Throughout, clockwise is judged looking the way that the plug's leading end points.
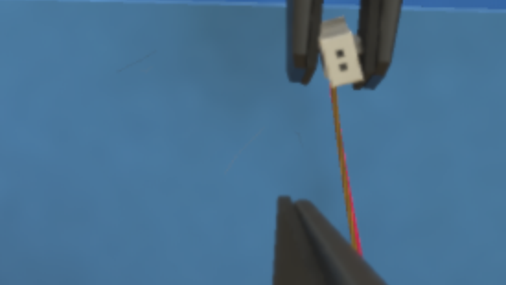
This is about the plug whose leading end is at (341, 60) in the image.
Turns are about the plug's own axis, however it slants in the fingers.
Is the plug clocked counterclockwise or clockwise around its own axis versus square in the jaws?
Clockwise
